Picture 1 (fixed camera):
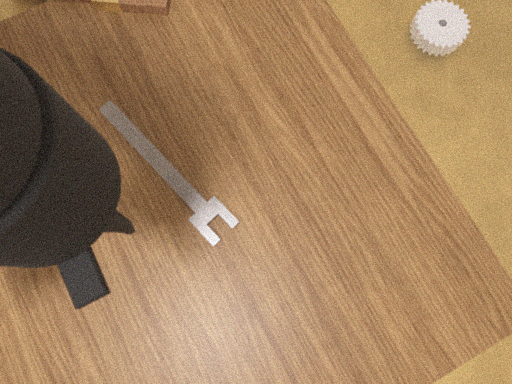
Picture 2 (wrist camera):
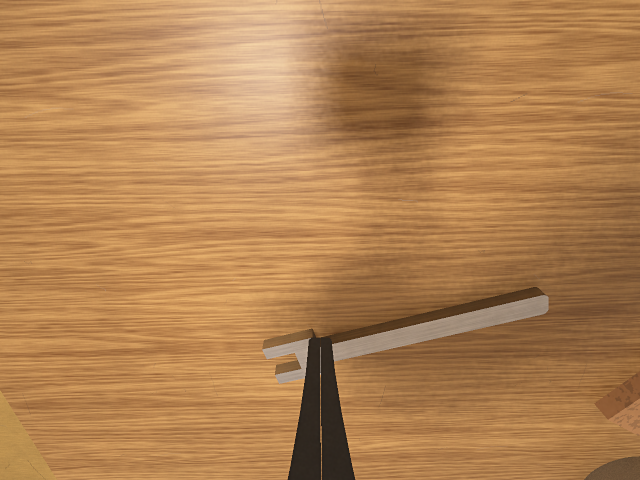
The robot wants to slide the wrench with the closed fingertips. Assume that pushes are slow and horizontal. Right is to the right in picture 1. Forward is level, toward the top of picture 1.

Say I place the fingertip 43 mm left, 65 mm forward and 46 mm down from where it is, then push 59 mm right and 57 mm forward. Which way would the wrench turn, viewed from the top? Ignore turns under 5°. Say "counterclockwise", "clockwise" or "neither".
clockwise
